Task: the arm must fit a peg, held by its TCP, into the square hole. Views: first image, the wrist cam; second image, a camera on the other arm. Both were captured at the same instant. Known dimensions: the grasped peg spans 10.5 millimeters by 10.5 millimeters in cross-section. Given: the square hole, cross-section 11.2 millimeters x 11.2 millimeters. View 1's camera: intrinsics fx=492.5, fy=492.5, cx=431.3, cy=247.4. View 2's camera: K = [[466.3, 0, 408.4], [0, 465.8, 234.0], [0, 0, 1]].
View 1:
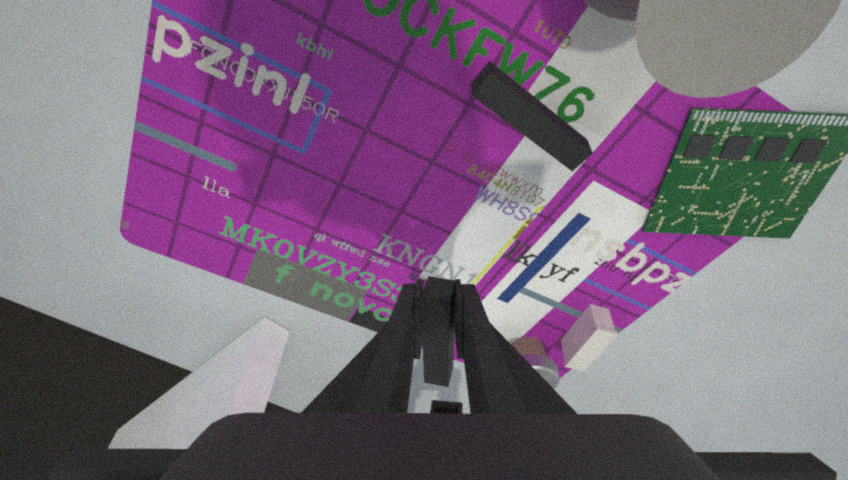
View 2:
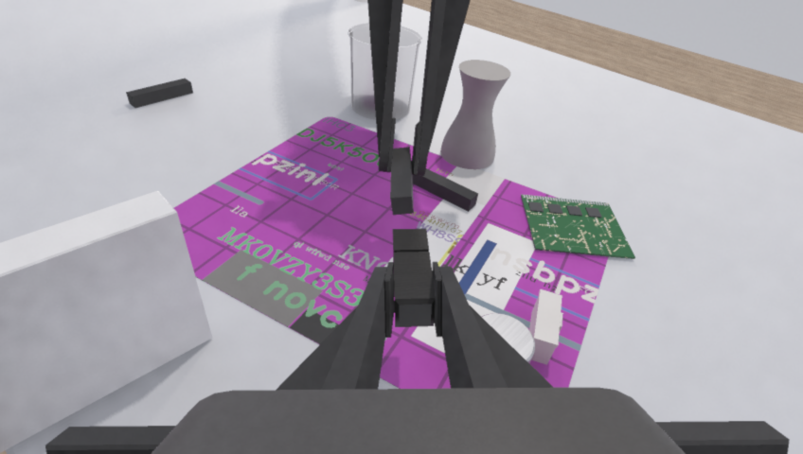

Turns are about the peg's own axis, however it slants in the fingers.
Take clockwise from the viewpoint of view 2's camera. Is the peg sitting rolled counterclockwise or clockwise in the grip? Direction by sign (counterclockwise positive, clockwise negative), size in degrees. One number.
13
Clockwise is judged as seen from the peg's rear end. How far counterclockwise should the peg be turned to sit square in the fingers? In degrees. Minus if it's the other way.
13
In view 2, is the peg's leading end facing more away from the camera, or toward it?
Toward
